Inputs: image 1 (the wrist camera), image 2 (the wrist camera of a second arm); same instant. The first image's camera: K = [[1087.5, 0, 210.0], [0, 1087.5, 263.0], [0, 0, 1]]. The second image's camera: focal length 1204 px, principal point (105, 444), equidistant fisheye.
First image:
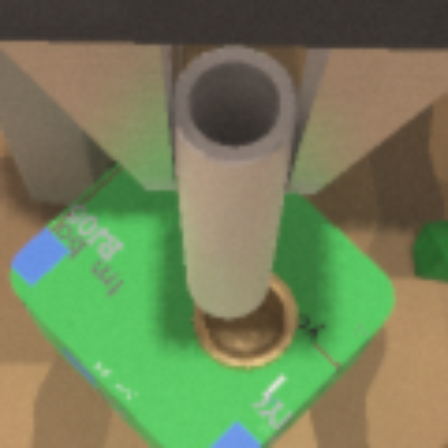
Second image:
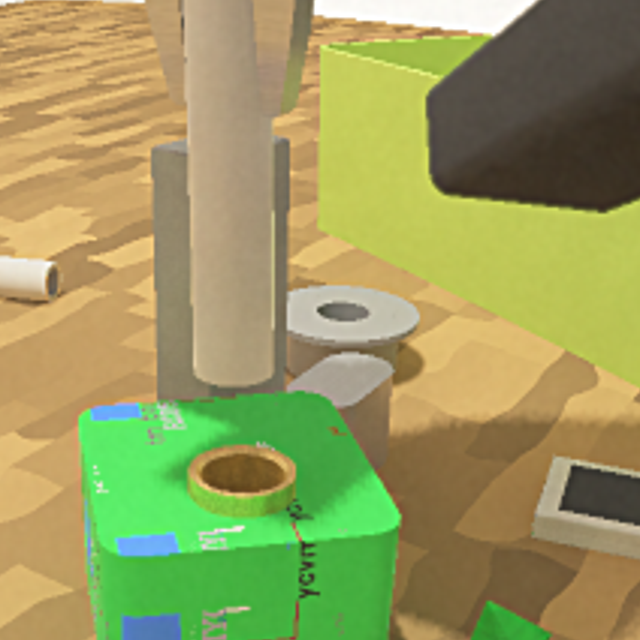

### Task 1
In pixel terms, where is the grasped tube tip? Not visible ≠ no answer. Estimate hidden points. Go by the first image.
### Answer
(228, 278)
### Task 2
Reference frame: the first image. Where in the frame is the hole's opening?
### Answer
(245, 315)
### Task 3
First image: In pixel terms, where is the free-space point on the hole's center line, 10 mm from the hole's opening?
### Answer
(247, 302)
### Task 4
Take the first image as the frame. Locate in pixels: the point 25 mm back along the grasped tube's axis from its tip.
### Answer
(229, 233)
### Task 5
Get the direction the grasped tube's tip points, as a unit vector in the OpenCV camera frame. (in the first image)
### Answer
[0.01, 0.28, 0.96]
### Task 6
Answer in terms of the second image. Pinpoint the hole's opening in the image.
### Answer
(242, 470)
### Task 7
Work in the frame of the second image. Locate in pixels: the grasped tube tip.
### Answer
(233, 370)
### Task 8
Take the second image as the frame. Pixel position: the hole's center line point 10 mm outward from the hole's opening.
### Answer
(243, 420)
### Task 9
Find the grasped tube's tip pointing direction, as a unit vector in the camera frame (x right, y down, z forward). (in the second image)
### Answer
[0.05, 0.89, 0.45]
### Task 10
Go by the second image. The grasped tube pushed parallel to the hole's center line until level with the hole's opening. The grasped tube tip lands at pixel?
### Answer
(233, 460)
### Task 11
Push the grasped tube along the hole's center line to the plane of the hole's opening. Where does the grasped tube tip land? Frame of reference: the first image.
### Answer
(226, 304)
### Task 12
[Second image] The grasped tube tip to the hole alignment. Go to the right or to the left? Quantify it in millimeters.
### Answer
Right, 2 mm
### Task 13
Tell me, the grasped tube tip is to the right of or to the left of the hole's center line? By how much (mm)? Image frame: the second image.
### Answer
Left, 2 mm
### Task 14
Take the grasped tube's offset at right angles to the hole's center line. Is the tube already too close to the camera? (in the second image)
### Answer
No
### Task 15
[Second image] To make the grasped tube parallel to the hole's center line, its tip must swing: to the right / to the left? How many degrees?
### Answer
Left, 1°
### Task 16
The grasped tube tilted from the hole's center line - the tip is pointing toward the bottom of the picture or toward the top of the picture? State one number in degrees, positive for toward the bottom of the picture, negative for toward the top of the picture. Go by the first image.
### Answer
0
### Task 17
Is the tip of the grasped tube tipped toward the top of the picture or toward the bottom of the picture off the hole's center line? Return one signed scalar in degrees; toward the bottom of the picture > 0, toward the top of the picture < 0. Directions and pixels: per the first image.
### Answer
0
